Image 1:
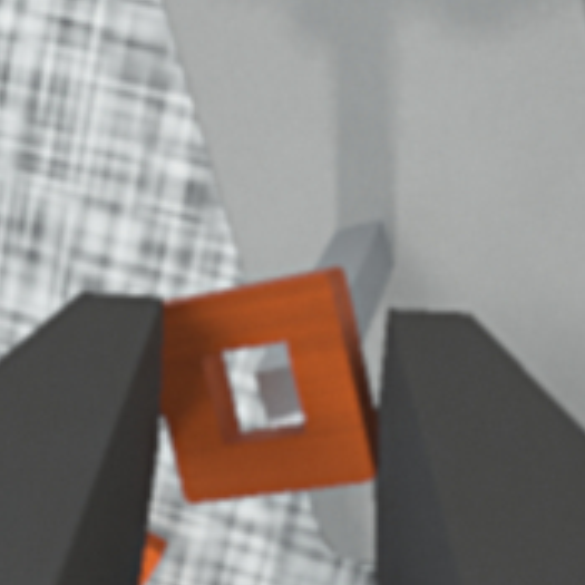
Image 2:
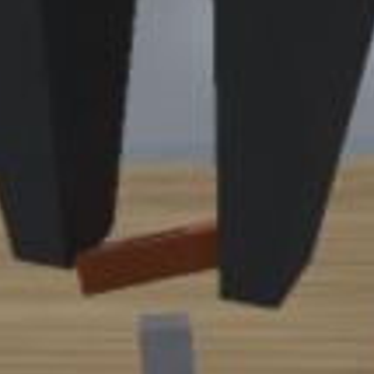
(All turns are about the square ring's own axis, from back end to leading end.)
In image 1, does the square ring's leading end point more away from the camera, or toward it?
away
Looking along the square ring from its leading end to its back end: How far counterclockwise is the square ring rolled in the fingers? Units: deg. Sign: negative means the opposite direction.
-17
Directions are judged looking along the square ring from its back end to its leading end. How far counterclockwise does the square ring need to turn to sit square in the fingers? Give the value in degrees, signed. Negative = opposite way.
-17
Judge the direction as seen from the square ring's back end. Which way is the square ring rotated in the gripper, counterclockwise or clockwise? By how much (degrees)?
17° counterclockwise
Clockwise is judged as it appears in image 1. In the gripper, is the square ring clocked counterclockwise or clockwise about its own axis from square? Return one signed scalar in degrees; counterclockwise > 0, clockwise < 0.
17
